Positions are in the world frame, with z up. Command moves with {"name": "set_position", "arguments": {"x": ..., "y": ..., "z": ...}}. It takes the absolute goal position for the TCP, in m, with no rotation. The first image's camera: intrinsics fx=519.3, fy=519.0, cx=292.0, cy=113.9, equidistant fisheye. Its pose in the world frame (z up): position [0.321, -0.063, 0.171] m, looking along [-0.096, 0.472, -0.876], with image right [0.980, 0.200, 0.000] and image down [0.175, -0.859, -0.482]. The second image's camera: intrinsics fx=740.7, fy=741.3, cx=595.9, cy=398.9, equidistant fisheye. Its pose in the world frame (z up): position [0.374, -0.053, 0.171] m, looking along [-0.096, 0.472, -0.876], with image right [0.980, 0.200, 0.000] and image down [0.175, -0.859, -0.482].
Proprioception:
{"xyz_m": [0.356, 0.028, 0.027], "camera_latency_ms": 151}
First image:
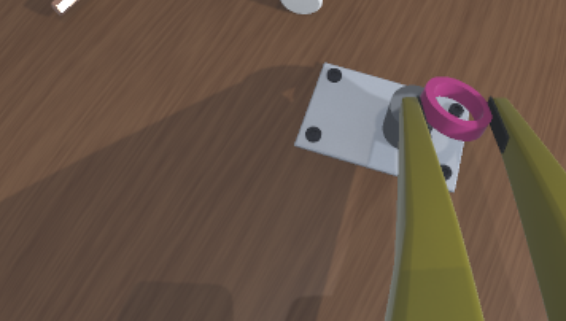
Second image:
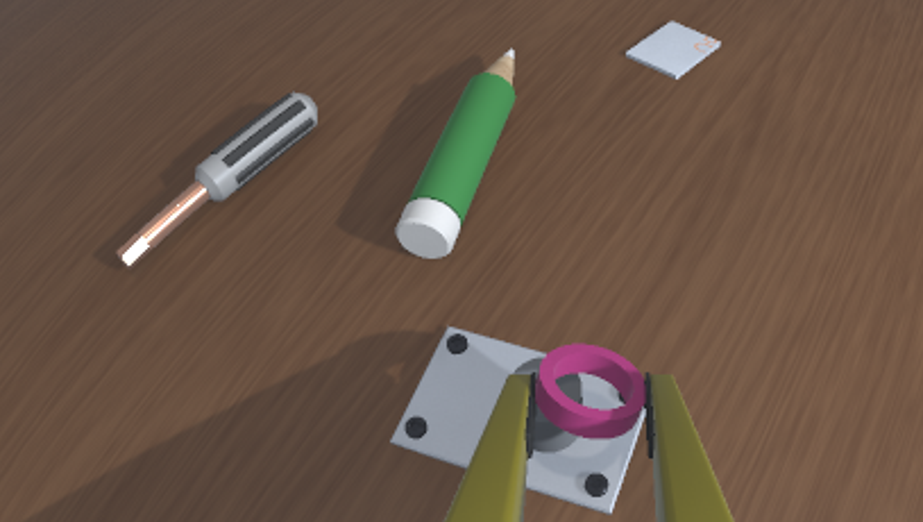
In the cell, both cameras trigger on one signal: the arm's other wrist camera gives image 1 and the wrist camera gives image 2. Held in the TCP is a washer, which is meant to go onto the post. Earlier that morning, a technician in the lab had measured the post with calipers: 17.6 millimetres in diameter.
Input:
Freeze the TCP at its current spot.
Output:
{"name": "set_position", "arguments": {"x": 0.356, "y": 0.028, "z": 0.027}}
